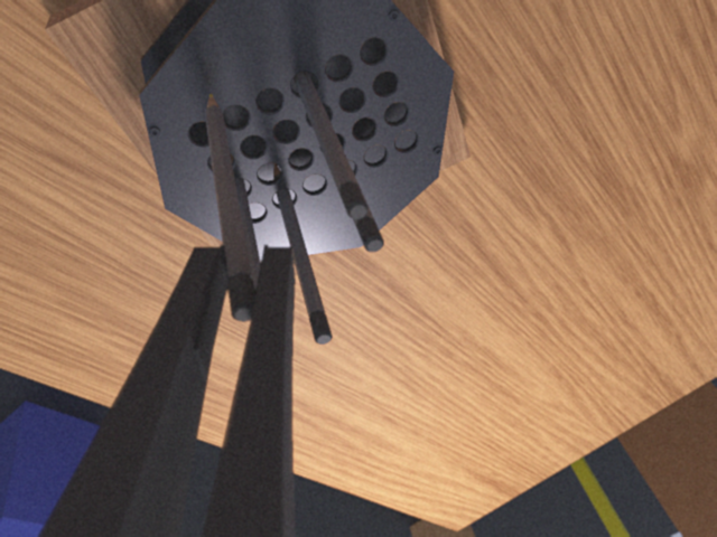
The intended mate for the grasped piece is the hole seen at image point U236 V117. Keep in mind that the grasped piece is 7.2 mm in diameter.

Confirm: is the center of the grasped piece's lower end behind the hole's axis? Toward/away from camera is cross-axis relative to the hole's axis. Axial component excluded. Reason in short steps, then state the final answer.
Leading end at (210, 94), hole at (236, 117)
Gap along the axis ≈ 3.7 mm
Pushed straight in, it lands at (210, 90)
Its miss has a component of 30.6 px toward the viewer
Scale that way ≈ 2.2 px/mm
Offset = 30.6 / 2.2 = 13.9 mm
=> No

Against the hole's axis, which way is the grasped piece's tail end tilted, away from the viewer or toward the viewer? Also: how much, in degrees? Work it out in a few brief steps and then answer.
If it were straight, the grasped piece would be seen about 25° from end-on
It's seen about 25° from end-on
Its tail end leans 25 - 25 = 0°
=> 0 deg
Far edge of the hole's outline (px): (238, 129)
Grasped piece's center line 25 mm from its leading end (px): (215, 123)
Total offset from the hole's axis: 16.4 mm
